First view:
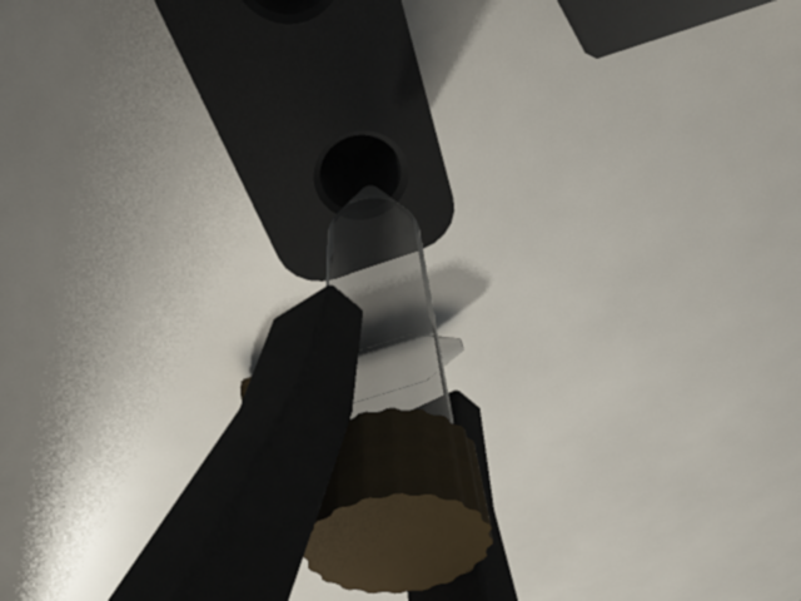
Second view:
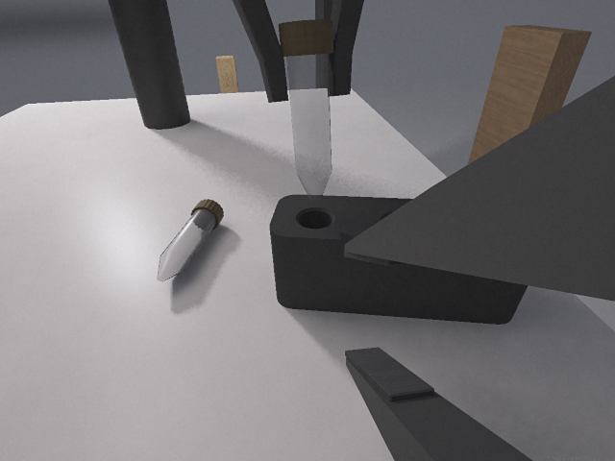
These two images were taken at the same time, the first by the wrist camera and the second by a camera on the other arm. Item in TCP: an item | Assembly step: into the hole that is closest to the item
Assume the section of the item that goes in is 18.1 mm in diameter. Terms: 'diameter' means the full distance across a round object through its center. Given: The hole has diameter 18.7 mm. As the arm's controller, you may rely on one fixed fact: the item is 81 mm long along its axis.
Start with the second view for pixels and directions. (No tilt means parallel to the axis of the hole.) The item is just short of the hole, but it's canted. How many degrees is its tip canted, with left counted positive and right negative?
-3°
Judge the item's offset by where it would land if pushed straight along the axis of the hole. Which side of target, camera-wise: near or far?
Near.
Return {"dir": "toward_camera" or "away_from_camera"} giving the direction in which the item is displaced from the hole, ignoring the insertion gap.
{"dir": "toward_camera"}
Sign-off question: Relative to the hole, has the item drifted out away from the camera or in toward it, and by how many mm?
In toward the camera, 0.8 mm
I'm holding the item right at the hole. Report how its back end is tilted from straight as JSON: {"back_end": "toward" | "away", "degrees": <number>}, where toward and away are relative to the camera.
{"back_end": "away", "degrees": 7}
